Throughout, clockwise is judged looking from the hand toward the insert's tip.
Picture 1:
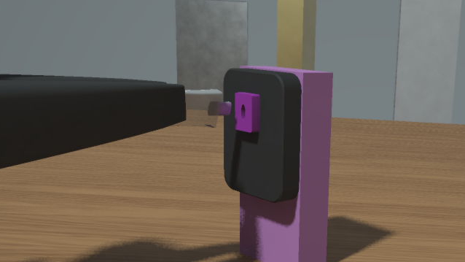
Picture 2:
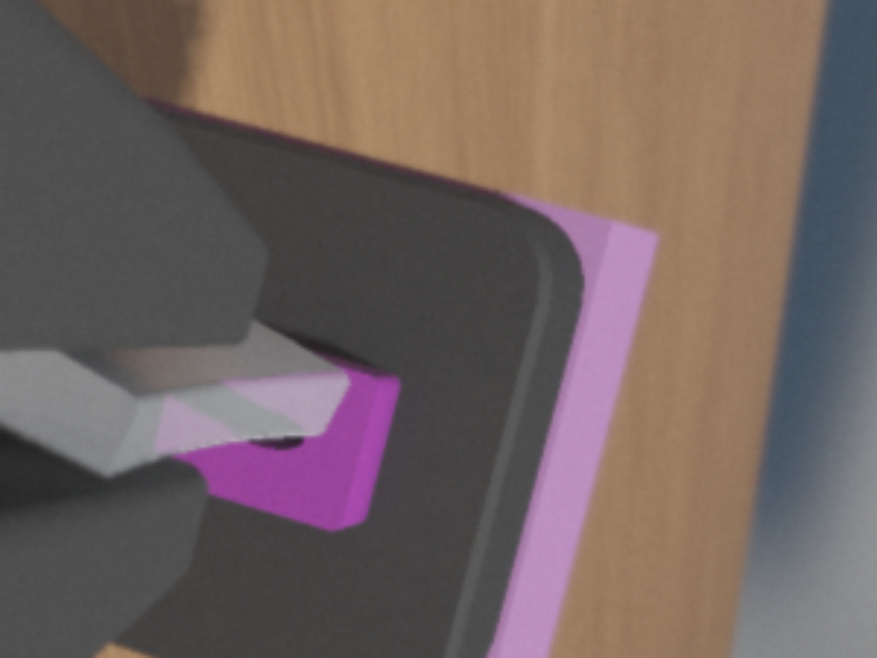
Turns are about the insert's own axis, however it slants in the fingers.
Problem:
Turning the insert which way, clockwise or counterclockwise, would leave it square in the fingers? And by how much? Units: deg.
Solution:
13.8° counterclockwise
